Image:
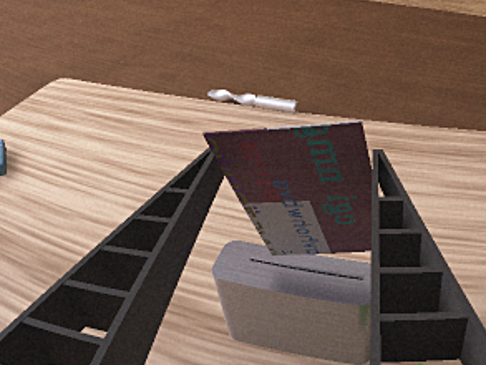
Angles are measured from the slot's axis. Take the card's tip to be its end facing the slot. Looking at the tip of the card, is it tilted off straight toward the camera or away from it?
Away
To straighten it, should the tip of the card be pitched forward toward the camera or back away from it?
The tip should be pitched forward toward the camera.
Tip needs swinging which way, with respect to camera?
Toward the camera.
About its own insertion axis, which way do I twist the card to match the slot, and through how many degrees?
Clockwise, through 9 degrees.
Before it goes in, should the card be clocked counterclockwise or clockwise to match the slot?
clockwise
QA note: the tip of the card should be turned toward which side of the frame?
Left
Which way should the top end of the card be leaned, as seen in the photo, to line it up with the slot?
Right
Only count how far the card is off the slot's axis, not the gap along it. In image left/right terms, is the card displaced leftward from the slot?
No
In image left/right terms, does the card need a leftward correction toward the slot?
Yes
